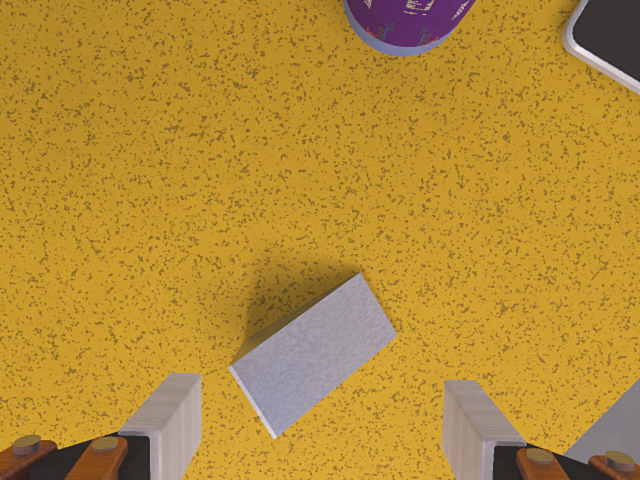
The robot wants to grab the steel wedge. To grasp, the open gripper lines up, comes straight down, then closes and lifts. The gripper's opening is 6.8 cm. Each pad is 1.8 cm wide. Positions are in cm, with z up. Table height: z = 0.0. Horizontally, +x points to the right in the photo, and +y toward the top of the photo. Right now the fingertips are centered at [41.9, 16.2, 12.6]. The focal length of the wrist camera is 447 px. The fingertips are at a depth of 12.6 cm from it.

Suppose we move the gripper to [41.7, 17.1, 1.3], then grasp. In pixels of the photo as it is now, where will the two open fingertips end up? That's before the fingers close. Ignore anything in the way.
[257, 294] and [385, 297]

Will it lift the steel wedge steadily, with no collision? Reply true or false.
false
